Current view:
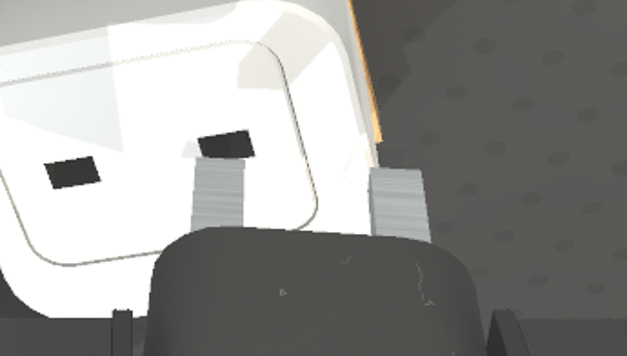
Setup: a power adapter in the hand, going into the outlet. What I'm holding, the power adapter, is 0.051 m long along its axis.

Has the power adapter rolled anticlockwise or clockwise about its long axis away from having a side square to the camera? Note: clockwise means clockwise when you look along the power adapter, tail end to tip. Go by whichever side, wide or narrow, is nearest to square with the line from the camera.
Clockwise
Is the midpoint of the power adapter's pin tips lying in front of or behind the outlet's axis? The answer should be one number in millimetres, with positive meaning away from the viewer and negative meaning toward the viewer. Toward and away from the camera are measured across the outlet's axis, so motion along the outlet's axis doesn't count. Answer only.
-6.7
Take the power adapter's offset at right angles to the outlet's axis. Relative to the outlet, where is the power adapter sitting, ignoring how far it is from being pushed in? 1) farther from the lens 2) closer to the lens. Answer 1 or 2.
2
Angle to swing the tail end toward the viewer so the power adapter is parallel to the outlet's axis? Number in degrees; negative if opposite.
2
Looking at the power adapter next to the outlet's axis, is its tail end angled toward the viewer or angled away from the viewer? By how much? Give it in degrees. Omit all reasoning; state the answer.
Away, 2°
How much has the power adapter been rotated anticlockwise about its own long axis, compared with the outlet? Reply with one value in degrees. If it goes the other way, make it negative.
-15
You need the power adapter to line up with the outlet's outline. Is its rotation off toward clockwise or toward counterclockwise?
It's off toward clockwise.
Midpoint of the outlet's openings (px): (148, 160)
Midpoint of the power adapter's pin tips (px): (306, 172)
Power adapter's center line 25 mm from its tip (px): (311, 324)
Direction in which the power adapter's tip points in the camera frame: [0.11, -0.52, 0.85]
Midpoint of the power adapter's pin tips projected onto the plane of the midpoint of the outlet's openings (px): (302, 125)
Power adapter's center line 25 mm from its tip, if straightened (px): (317, 320)
